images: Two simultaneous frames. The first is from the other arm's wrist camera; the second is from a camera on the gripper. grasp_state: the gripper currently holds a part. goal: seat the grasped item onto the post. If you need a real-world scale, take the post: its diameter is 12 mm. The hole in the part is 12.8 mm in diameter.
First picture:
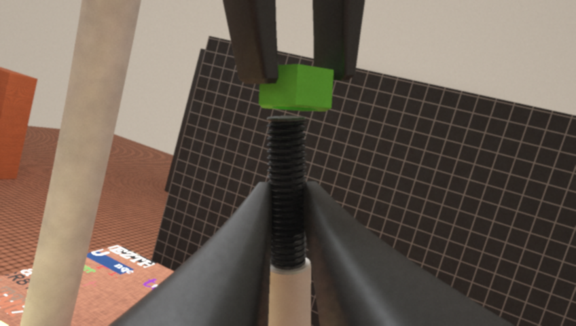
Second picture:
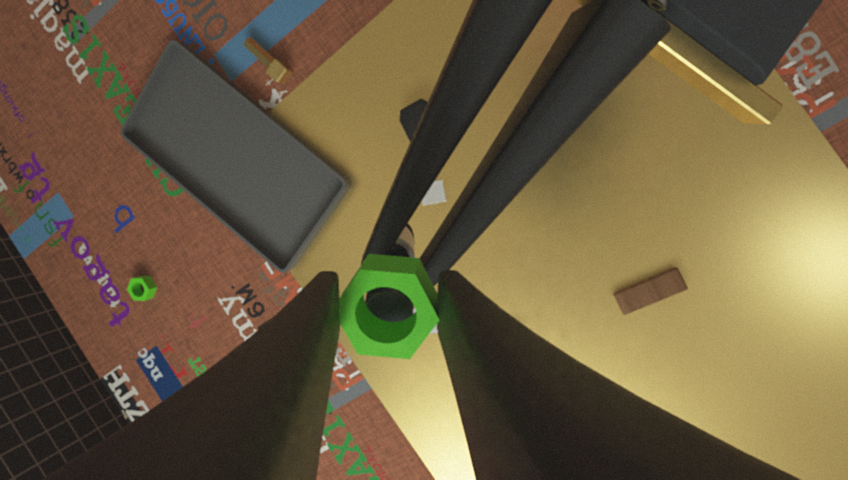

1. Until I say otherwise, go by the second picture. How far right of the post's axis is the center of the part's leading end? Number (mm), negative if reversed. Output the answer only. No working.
1
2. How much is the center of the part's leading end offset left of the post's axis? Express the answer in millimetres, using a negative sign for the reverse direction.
-1
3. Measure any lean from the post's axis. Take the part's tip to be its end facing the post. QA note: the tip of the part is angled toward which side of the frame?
Right
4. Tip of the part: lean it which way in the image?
Left
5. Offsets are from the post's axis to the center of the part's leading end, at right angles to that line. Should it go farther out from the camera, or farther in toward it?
Farther out from the camera, 6 mm.
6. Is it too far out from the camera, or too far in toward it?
Too far in toward the camera, 6 mm.
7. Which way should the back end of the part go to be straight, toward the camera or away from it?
Toward the camera, by 4°.
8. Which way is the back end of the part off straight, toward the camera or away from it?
Away from the camera, by 4°.
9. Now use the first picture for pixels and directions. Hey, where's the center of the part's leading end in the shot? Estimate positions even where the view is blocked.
[294, 108]
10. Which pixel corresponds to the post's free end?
[286, 117]
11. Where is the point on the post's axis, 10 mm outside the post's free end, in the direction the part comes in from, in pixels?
[286, 82]
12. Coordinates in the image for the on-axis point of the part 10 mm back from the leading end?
[296, 72]
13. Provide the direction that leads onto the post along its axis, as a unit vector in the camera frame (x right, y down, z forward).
[0.01, 0.98, 0.19]
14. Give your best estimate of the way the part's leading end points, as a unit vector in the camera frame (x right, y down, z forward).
[-0.05, 1.00, 0.08]
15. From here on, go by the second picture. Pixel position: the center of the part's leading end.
[392, 296]
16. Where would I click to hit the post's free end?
[388, 315]
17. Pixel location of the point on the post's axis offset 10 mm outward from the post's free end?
[387, 332]
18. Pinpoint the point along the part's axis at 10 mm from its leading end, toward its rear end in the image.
[385, 315]
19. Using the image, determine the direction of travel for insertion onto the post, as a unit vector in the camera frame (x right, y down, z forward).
[-0.04, -0.24, 0.97]
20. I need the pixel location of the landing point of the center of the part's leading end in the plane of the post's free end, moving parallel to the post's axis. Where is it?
[392, 292]
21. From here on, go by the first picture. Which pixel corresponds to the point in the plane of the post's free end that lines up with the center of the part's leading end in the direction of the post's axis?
[294, 118]
